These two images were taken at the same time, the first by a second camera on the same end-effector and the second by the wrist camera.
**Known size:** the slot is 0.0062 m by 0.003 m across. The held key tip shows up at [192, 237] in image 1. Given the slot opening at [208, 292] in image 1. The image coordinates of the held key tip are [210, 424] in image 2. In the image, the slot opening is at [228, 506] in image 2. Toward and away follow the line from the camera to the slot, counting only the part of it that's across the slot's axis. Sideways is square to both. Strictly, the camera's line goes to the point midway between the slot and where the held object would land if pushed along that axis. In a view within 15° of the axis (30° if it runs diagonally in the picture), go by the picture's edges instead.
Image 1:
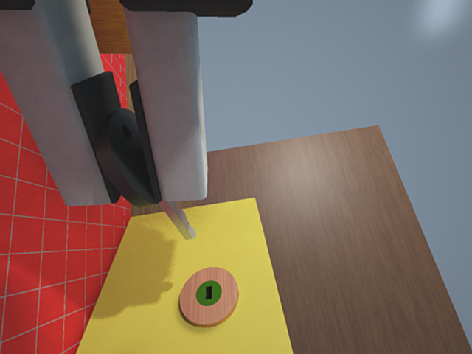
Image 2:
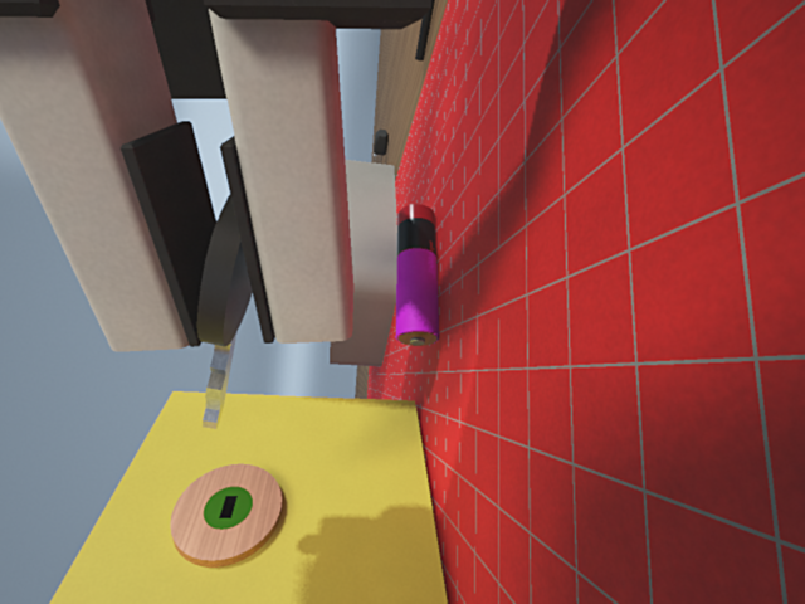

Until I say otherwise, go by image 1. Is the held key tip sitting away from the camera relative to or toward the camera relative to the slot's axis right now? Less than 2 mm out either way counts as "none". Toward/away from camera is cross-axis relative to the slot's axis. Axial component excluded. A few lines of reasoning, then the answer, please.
Image 1: tip at [192, 237], slot at [208, 292]
Image 2: tip at [210, 424], slot at [228, 506]
Let g be the gap along the axis, d the offset away from image 1's camera, and s the offset to the right in image 1
s ≈ 1.3 mm
In image 1 it looks 20.4 mm out along the axis: 0.53 g + 0.85 d - 0.01 s = 20.4
In image 2 it looks 16.8 mm out along the axis: 0.57 g - 0.82 d + 0.04 s = 16.8
Solving: g = 33.7 mm, d = 3.0 mm
Final answer: Away
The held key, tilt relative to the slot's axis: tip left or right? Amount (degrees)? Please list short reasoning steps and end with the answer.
Tip at [192, 237]
50 mm back along its center line: [112, 123]
If it were straight, that would be at [149, 111]
The difference has a component of 39.5 px left
At about 4.01 px/mm, that's 39.5 / 4.01 = 9.9 mm
Its back end leans asin(9.9 / 50) = 11° that way, so its tip points right
Final answer: Right, 11°
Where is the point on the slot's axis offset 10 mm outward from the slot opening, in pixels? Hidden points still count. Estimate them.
[204, 280]
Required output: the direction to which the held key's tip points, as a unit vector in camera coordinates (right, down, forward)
[0.31, 0.74, 0.59]
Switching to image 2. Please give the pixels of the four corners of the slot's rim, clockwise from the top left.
[225, 496], [237, 496], [231, 518], [218, 518]
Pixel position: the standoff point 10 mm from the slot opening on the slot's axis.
[225, 482]
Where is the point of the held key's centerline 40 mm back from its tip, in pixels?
[239, 256]
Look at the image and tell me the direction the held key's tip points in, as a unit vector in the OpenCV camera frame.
[-0.32, 0.85, 0.41]
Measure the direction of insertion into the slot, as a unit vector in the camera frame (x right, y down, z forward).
[-0.14, 0.86, 0.49]
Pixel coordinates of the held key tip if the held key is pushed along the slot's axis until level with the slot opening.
[223, 519]
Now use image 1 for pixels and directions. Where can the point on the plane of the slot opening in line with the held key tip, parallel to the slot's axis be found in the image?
[209, 285]
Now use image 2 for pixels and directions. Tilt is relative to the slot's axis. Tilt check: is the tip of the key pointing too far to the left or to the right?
left
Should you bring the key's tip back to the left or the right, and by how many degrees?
The right, 11°
